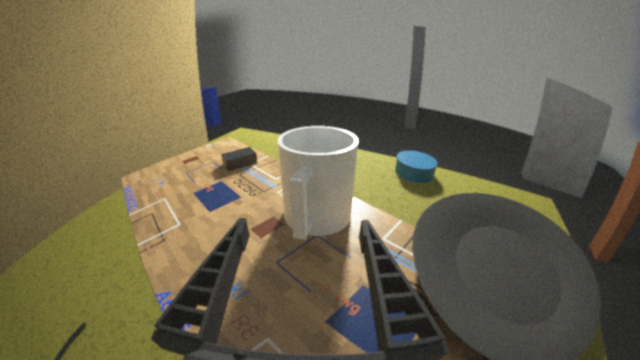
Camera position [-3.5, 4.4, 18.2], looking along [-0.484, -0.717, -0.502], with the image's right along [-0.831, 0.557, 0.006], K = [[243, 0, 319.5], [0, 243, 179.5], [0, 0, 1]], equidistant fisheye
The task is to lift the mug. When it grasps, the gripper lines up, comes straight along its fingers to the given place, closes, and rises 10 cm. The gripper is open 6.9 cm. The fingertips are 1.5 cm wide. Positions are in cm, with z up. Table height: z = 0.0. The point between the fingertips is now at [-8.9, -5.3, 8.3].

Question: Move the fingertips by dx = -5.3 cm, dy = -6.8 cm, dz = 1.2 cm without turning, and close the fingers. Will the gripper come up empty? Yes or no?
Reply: Yes

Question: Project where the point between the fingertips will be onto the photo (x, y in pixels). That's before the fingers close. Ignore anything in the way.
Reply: [314, 152]
